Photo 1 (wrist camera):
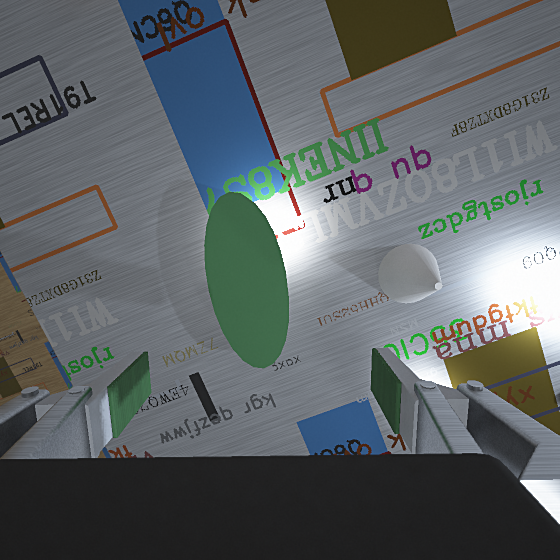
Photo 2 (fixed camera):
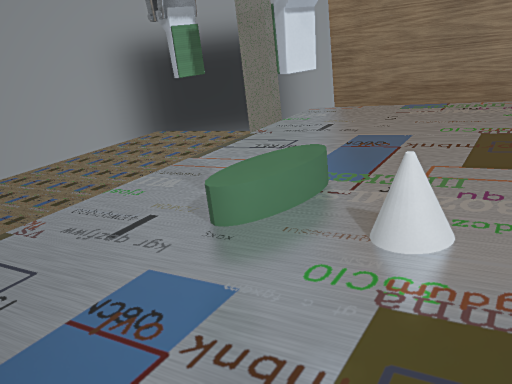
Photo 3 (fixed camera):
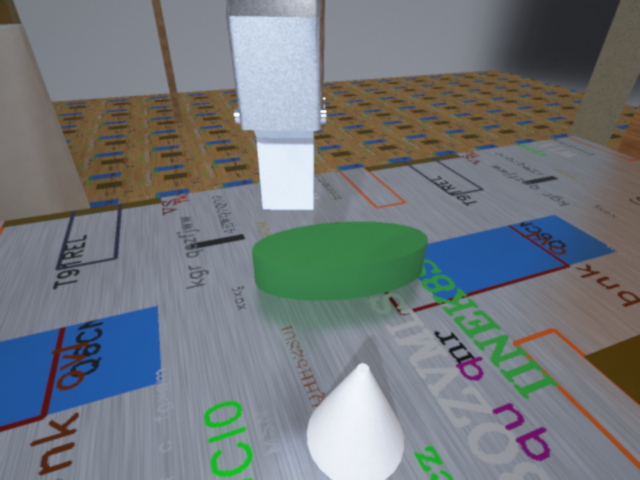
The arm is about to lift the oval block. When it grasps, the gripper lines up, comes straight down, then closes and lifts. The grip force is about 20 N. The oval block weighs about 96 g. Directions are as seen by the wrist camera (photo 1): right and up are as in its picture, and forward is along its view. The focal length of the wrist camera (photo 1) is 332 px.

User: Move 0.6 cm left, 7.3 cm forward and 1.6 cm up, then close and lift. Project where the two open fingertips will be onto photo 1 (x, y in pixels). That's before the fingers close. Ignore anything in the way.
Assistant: (183, 317) and (331, 315)

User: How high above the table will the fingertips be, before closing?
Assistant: 1.3 cm

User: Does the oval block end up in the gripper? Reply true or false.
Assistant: true

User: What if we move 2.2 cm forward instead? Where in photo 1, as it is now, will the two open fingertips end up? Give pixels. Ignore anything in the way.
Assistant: (166, 360) and (359, 357)

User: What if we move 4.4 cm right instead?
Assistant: (248, 372) and (469, 369)

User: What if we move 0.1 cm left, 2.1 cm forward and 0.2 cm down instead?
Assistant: (164, 364) and (357, 361)

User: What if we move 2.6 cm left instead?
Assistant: (92, 373) and (312, 369)
